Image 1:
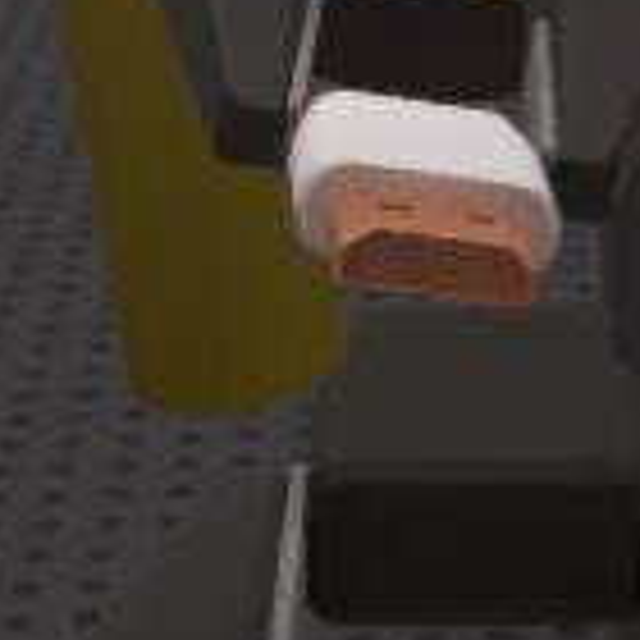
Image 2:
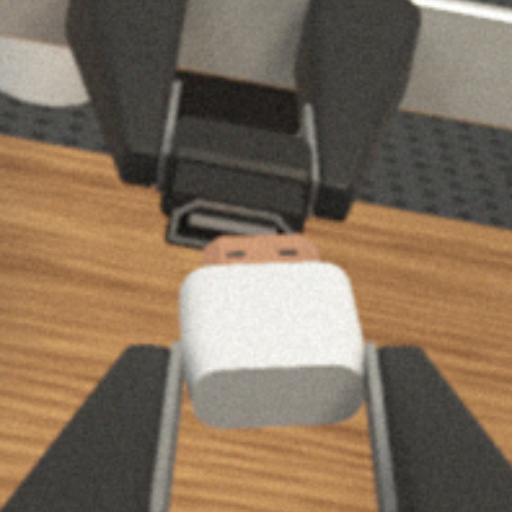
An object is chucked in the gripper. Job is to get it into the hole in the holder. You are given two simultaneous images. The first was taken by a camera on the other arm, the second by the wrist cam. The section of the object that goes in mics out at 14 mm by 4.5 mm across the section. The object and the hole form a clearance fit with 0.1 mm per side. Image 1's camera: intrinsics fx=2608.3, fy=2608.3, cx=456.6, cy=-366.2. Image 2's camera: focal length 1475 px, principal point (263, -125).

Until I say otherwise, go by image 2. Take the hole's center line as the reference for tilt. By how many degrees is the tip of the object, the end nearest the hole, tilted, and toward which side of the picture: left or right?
6° to the left
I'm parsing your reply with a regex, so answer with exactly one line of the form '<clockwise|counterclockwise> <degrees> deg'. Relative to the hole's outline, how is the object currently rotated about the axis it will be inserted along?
counterclockwise 11 deg
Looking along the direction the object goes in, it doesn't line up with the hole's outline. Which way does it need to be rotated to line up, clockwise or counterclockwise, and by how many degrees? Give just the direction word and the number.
clockwise 11
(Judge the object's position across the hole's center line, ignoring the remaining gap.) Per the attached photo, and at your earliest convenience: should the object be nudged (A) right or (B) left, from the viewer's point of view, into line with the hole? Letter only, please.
B
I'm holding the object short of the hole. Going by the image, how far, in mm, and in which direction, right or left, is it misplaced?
3 mm, right
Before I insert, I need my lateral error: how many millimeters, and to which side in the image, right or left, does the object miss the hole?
3 mm, right
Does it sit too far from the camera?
No.
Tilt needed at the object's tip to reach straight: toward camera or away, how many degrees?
Away, 5°
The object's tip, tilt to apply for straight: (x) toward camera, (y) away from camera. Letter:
y
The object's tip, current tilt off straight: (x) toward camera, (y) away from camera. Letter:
x
